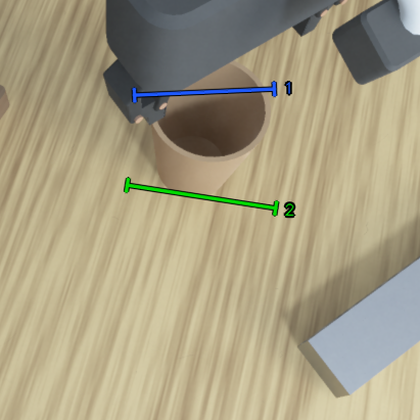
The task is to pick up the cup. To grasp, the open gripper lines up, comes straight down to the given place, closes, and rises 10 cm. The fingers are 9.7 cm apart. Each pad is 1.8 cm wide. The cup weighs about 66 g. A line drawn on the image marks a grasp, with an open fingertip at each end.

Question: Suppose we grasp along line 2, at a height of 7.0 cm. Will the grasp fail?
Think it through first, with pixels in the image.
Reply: Open fingertips: (127, 185) and (275, 208)
Way in: clear.
Between the pads: nothing. They close 0.6 cm to the side of it.
Answer: Yes
